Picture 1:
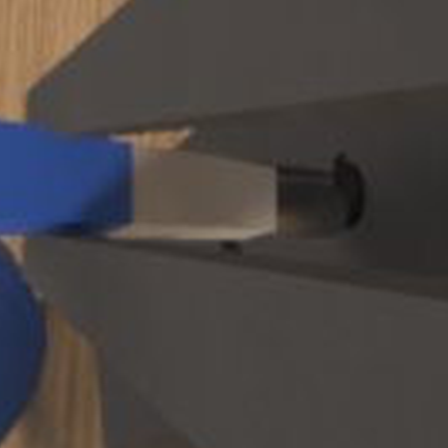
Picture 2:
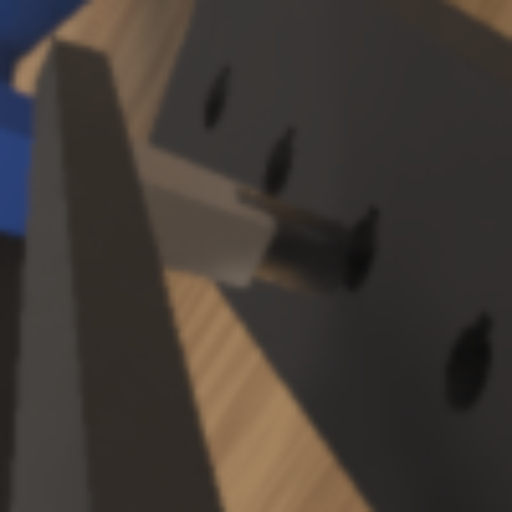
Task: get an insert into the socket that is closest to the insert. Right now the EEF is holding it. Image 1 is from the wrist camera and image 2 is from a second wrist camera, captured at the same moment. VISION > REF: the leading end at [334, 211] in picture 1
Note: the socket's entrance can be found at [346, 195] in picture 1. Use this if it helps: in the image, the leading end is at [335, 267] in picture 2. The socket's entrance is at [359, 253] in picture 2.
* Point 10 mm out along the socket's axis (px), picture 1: [246, 192]
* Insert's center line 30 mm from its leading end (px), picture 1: [22, 182]
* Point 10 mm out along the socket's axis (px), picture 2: [247, 222]
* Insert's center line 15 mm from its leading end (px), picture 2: [170, 212]
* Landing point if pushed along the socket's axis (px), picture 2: [352, 271]
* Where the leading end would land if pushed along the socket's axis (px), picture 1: [349, 211]

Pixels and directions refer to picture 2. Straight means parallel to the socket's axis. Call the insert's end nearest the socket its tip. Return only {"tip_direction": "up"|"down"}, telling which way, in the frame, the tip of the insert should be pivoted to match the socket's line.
{"tip_direction": "up"}

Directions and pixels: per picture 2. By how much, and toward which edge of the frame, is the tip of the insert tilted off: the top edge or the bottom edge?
3.0° toward the bottom edge

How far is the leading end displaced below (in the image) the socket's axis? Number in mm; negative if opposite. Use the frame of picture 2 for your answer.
1.6

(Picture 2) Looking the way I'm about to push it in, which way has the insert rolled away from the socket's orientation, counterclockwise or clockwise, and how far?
Clockwise, 10.1°.

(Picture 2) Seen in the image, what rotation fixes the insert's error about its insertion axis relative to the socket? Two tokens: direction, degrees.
anticlockwise 10.1

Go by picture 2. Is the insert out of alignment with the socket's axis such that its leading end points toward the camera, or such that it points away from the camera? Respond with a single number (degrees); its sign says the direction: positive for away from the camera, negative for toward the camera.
1.4

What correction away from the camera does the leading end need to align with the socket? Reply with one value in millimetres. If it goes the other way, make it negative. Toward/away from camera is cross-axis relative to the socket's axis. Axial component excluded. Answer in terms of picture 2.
-0.3
